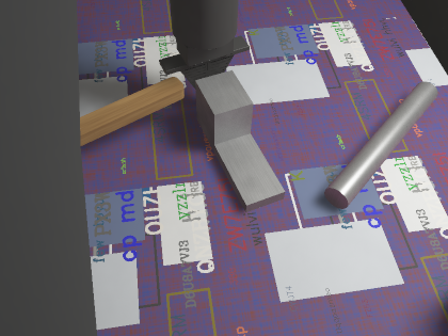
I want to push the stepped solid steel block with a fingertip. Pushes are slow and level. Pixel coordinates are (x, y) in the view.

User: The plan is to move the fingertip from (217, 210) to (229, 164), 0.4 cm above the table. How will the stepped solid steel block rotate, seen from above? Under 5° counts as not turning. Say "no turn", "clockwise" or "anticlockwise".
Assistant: anticlockwise
